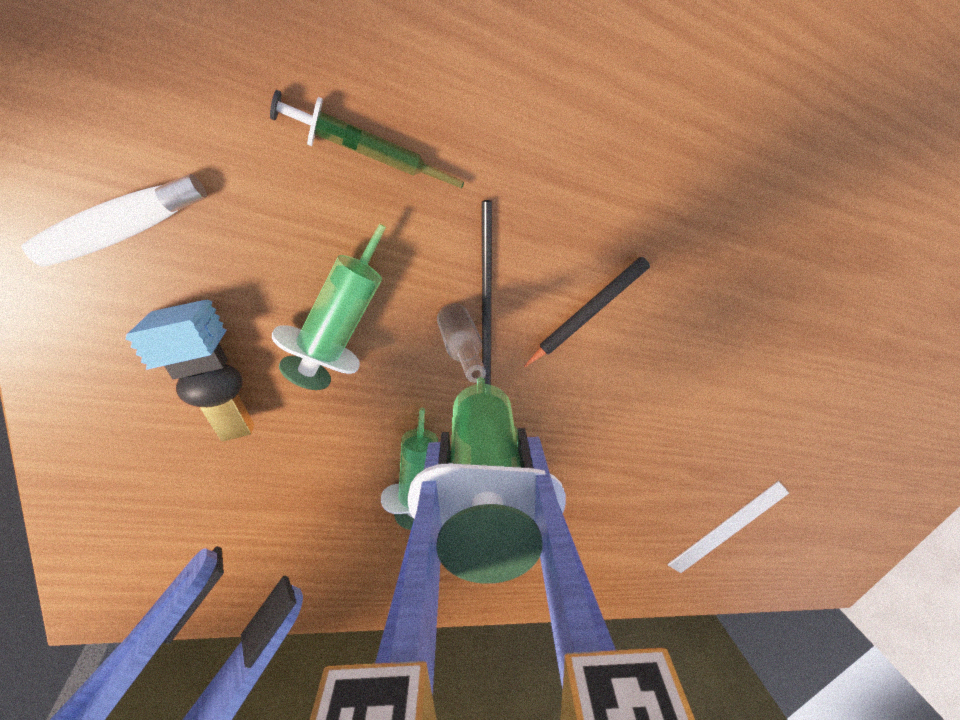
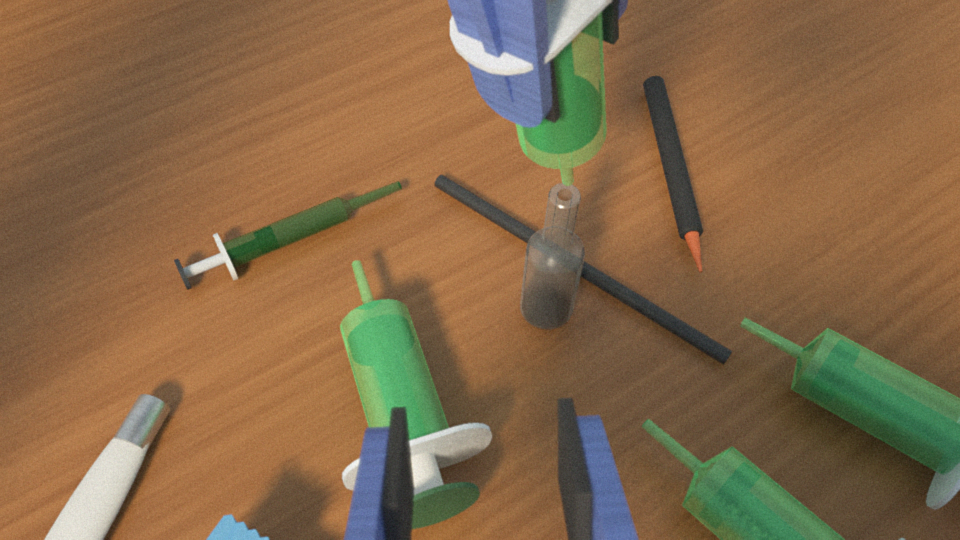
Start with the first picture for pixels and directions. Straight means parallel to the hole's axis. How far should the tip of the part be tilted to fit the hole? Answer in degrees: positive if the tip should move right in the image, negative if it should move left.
-9°
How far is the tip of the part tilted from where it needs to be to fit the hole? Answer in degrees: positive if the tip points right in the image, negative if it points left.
+9°
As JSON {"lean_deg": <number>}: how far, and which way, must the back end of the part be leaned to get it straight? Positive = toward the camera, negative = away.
{"lean_deg": -8}
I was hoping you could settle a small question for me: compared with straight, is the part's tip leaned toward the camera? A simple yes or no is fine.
No
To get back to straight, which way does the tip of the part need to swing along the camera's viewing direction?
Toward the camera
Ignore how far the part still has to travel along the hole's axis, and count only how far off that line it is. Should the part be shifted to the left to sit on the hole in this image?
Yes
